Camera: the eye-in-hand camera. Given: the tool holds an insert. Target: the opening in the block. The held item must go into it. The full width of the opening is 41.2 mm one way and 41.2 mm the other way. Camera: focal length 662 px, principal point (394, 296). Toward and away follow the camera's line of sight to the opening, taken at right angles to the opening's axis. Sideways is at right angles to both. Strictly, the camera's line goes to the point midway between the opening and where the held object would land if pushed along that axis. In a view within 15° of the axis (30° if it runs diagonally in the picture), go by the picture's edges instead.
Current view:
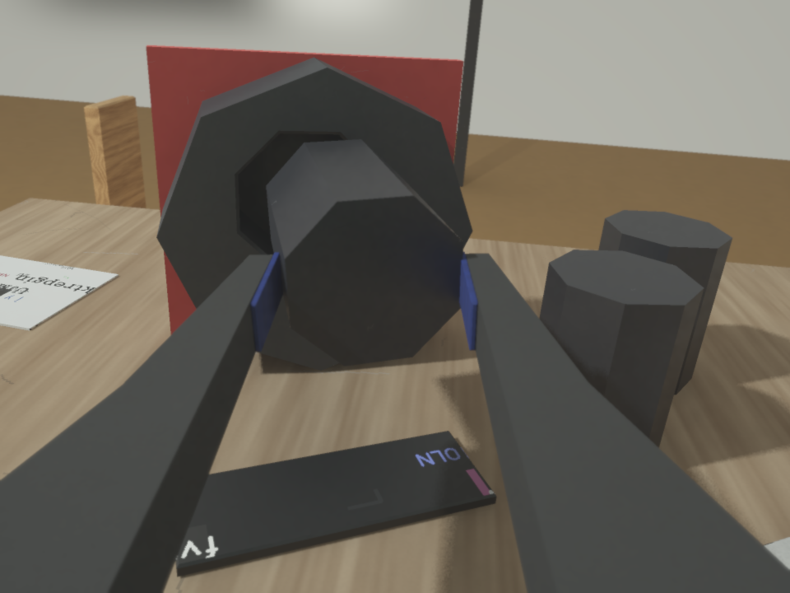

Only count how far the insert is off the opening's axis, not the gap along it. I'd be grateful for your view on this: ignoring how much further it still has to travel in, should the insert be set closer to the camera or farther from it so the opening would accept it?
farther

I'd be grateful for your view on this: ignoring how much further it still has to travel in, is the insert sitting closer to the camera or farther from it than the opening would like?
closer

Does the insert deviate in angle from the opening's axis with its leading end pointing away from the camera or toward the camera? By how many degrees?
0°
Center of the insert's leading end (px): (336, 207)
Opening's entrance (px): (309, 203)
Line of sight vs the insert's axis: 20°
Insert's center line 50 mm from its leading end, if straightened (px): (373, 277)
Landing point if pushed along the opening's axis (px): (327, 192)
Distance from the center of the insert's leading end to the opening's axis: 6.5 mm
